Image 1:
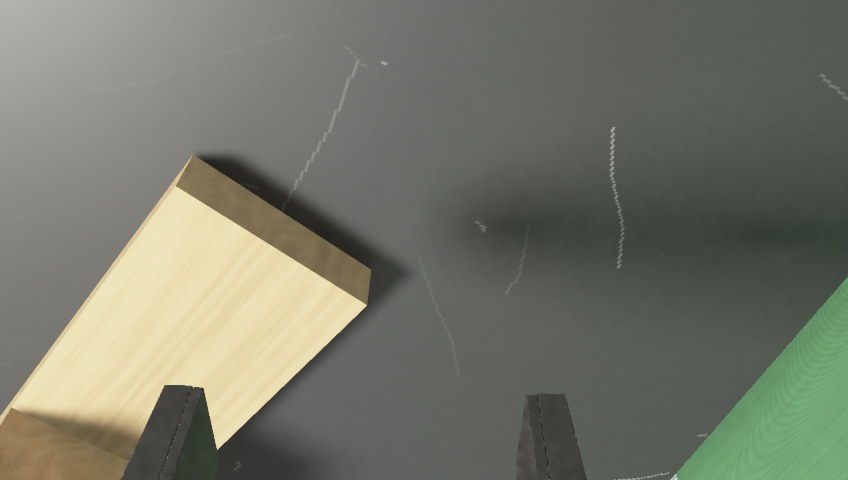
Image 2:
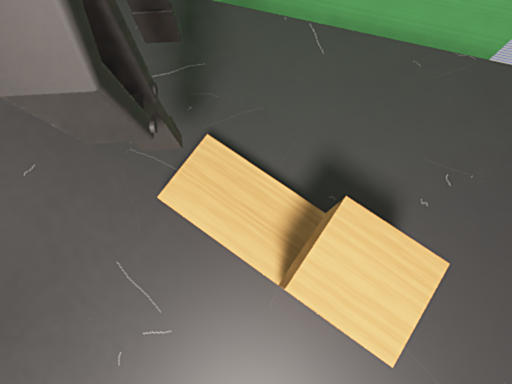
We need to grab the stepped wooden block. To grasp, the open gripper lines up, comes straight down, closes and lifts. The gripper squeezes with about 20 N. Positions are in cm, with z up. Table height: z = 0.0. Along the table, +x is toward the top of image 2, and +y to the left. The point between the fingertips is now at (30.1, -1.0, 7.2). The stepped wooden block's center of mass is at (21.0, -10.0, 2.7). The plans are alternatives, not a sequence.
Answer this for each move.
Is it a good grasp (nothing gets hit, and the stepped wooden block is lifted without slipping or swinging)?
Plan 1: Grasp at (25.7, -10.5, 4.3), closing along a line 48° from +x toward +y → No.
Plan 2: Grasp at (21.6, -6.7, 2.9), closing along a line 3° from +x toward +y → No.
